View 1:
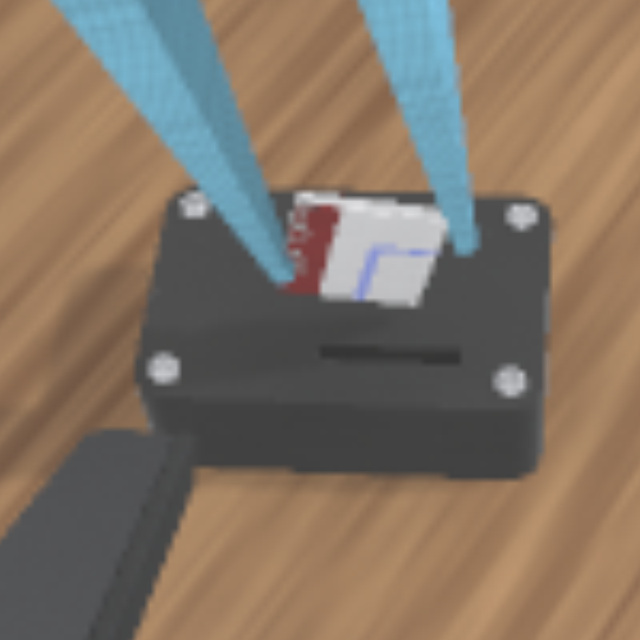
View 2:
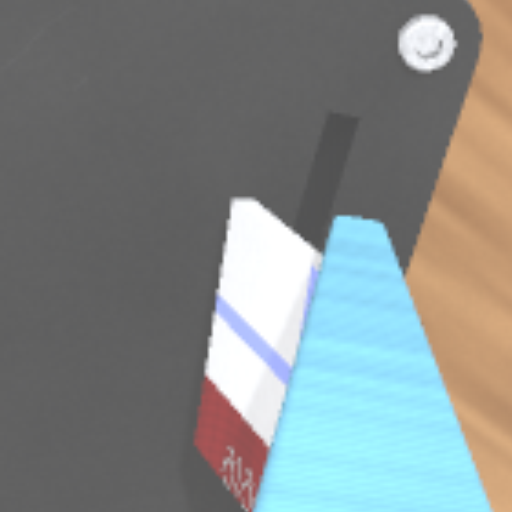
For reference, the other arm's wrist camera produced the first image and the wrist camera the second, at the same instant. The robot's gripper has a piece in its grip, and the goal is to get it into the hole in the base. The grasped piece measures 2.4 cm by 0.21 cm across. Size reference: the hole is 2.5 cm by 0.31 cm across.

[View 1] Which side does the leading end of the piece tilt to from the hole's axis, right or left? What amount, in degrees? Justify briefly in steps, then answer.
Leading end at x=347, y=293
30 mm back along its center line: x=372, y=211
If it were straight, that would be at x=332, y=173
The difference has a component of 35.6 px right
At about 6.39 px/mm, that's 35.6 / 6.39 = 5.6 mm
Its back end leans asin(5.6 / 30) = 11° that way, so its leading end points left
Answer: left, 11°
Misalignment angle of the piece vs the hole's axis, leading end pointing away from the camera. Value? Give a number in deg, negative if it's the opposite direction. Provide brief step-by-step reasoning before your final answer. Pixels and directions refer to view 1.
Leading end at x=347, y=293
30 mm back along its center line: x=372, y=211
If it were straight, that would be at x=332, y=173
The difference has a component of 36.3 px towards the camera
At about 4.8 px/mm, that's 36.3 / 4.8 = 7.6 mm
Its back end leans asin(7.6 / 30) = 15° that way, so its leading end points away from the camera
Answer: 15
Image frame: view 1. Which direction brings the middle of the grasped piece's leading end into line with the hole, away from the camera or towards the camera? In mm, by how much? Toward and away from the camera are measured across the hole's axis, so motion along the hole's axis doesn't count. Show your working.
View 1: leading end at x=347, y=293, hole at x=388, y=354
View 2: leading end at x=223, y=322, hole at x=308, y=229
Let g be the gap along the axis, d the offset away from view 1's camera, and s the offset to the right in view 1
s ≈ -5.9 mm
In view 1 it looks 11.0 mm out along the axis: 0.61 g + 0.8 d + 0.01 s = 11.0
In view 2 it looks -9.7 mm across the axis (right is positive): -0.96 d + 0.29 s = -9.7
Solving: g = 7.2 mm, d = 8.3 mm
Answer: towards, 8.3 mm
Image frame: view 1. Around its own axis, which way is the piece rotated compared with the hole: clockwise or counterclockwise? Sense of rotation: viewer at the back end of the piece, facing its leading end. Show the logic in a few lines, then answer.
Across its leading end, its midline runs from x=277, y=285 to x=416, y=301
Matched to the hole, that would run from x=277, y=282 to x=416, y=304
So it's rolled about 3° counterclockwise
Answer: counterclockwise
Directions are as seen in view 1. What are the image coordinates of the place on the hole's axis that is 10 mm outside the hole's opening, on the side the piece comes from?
x=385, y=318
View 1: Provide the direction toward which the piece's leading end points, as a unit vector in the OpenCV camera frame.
[-0.18, 0.31, 0.93]
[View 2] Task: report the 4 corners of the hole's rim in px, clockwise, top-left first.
x=328, y=111, x=360, y=117, x=290, y=340, x=260, y=335
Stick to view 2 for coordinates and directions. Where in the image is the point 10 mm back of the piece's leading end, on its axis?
x=261, y=362
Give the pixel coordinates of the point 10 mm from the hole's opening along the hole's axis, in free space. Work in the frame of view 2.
x=321, y=282
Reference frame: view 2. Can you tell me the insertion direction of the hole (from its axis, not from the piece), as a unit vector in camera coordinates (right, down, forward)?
[-0.17, -0.43, 0.89]
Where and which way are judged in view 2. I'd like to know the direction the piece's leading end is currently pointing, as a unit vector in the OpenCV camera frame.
[-0.43, -0.24, 0.87]
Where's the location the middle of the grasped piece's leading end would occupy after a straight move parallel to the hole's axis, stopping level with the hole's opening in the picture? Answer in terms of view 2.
x=217, y=281
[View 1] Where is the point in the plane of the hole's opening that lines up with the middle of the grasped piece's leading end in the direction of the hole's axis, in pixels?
x=350, y=320
